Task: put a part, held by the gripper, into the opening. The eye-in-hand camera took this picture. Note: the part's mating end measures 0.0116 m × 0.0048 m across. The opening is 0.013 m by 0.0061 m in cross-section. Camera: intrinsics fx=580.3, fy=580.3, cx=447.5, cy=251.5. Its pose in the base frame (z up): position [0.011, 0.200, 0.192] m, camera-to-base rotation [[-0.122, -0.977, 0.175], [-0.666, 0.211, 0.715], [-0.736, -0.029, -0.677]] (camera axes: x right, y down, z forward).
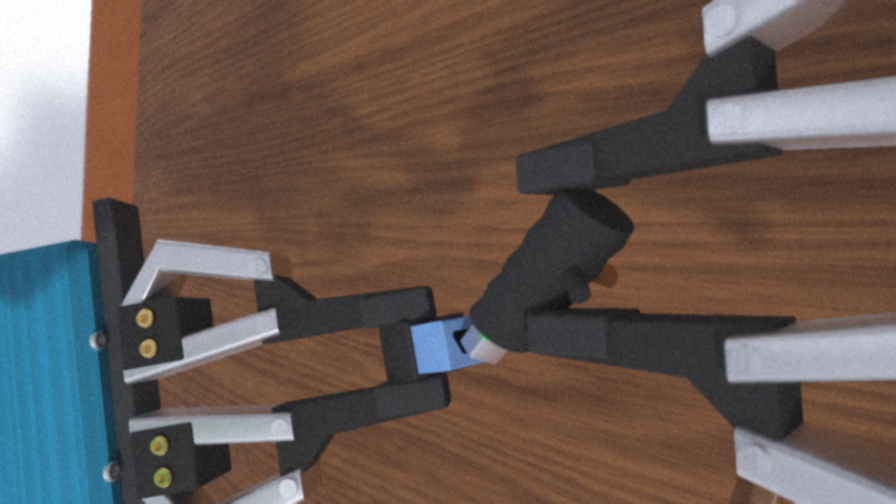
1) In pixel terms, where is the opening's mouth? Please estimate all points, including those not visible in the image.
[472, 339]

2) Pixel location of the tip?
[481, 353]

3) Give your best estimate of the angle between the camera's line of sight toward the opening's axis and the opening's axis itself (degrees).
46

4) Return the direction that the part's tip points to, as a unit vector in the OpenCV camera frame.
[-0.46, 0.71, 0.53]

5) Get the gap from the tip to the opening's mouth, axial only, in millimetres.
4.5

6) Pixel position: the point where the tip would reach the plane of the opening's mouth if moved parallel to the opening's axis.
[468, 355]

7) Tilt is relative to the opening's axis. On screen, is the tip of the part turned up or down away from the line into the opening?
down

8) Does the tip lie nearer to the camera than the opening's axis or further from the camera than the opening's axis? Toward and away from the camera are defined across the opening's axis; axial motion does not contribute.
Nearer

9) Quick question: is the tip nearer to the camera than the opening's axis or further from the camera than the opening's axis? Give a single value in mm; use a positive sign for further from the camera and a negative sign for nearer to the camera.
-2.0

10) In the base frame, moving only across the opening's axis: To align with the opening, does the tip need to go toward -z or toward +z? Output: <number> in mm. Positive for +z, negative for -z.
-2.0

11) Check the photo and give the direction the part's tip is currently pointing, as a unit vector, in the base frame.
[-0.54, 0.84, -0.04]

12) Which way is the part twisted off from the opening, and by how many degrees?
Clockwise, 31°

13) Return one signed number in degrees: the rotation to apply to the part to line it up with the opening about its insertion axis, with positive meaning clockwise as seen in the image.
-31

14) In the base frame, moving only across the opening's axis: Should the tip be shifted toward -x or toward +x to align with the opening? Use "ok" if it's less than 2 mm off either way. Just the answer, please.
+x

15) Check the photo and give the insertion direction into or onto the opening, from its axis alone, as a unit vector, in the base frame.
[0.00, 1.00, 0.01]

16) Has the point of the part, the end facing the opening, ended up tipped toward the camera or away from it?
Away from it

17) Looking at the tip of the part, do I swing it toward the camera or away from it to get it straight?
Toward

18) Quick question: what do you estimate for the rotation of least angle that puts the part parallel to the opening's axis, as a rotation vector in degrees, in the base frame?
[3, 0, -33]
